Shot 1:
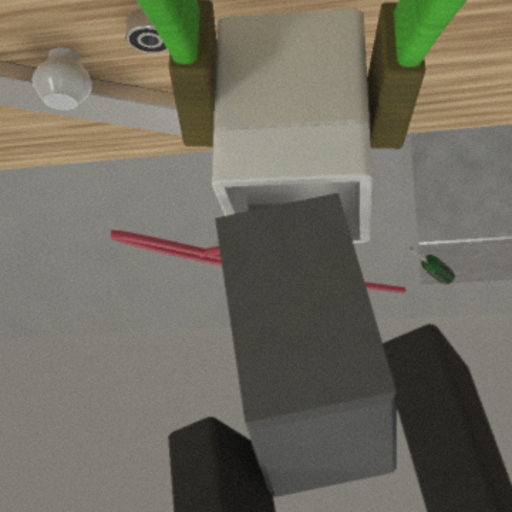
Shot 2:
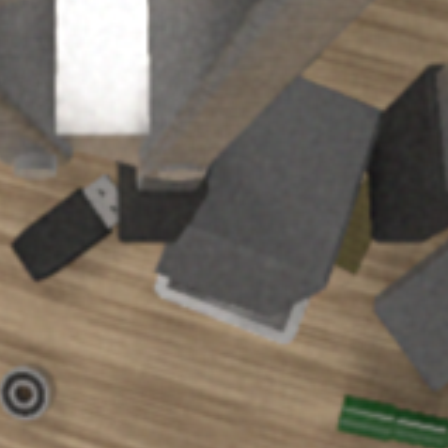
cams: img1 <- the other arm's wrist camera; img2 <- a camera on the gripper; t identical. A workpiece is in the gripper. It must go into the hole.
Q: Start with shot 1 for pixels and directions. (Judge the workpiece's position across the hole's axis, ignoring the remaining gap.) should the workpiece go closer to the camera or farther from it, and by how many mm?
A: farther from the camera, 2 mm
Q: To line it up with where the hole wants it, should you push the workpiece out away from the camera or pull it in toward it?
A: Push out
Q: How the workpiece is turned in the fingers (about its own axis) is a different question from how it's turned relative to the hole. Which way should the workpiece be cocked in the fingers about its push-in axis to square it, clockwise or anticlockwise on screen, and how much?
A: anticlockwise, 21.8°
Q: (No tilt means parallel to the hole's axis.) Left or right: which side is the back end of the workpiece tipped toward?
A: Right
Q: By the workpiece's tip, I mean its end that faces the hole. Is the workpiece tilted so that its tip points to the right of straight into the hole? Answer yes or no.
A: no
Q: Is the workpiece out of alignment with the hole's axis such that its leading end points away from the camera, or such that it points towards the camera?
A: Away
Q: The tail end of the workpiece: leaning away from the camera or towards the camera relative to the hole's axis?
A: Towards
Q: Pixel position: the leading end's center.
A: [285, 250]
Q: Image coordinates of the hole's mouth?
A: [298, 216]
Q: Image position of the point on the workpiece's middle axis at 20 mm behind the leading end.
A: [303, 334]
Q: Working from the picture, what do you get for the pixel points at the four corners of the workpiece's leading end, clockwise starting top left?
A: [220, 216], [332, 193], [340, 280], [243, 300]
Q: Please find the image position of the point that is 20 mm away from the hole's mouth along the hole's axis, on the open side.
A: [299, 310]
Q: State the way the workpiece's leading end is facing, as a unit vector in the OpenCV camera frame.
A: [-0.17, -0.76, 0.63]
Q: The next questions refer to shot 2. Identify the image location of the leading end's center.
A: [238, 224]
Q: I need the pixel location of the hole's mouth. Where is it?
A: [251, 235]
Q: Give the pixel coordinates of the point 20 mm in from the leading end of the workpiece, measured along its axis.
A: [258, 201]
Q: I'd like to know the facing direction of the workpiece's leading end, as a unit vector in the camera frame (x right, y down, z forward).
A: [0.04, 0.24, 0.97]
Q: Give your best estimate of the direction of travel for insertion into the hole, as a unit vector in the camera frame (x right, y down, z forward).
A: [0.33, 0.01, 0.94]
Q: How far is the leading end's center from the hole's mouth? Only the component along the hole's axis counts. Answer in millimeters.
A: 8 mm
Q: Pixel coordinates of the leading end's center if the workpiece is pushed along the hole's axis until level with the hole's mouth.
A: [242, 222]
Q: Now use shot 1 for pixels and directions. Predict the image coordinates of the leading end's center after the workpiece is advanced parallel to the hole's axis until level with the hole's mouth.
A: [284, 213]
